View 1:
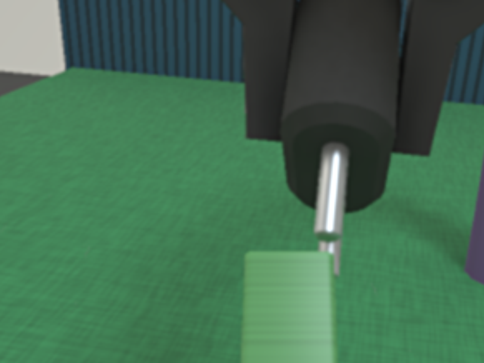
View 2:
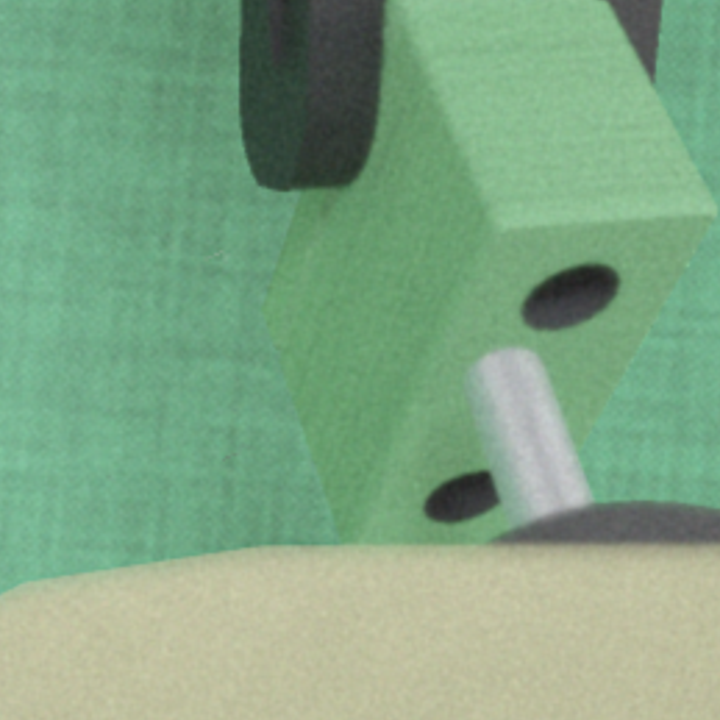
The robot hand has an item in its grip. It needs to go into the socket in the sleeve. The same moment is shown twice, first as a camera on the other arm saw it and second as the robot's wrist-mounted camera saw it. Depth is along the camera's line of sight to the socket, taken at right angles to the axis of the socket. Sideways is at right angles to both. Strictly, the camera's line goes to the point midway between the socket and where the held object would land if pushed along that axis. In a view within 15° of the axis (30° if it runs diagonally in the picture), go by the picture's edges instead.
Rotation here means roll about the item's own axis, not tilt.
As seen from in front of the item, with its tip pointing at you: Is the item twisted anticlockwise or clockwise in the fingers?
Anticlockwise

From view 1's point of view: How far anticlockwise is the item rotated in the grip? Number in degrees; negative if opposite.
3

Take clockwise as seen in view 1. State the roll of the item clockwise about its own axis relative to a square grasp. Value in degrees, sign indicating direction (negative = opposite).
-3

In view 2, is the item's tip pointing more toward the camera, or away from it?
Away

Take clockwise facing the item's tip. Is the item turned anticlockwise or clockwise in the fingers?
Anticlockwise
